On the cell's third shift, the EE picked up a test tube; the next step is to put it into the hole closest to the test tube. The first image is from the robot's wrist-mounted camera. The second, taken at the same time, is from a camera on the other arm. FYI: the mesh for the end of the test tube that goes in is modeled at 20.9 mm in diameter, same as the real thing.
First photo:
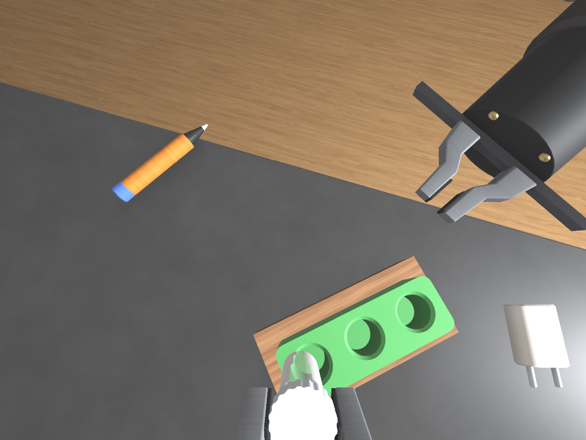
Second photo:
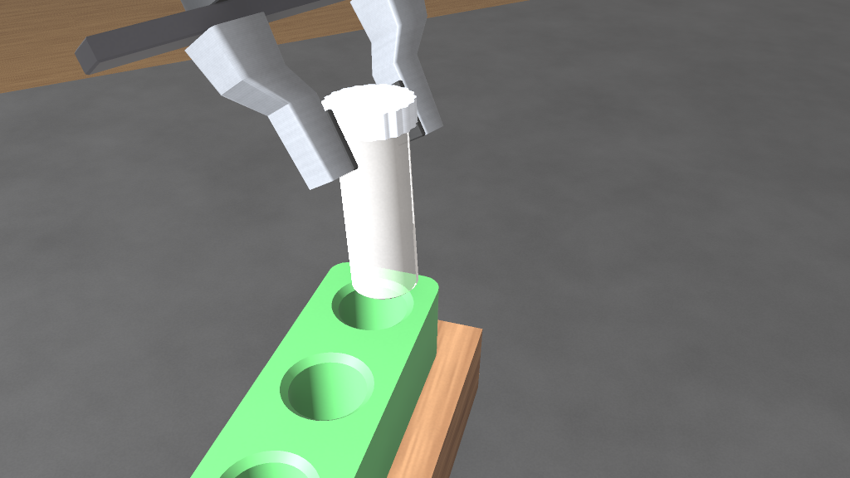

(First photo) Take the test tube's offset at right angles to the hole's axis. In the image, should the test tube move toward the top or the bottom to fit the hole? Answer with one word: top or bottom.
top
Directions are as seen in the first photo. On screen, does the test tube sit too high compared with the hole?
No
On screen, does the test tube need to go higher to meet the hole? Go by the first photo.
Yes
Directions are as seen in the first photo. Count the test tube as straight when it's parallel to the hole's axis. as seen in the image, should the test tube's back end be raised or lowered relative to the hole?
it should be raised.
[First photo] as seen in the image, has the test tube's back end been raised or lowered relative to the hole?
it's been lowered.
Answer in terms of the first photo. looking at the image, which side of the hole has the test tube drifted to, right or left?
left
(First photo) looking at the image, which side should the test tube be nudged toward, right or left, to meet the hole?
right
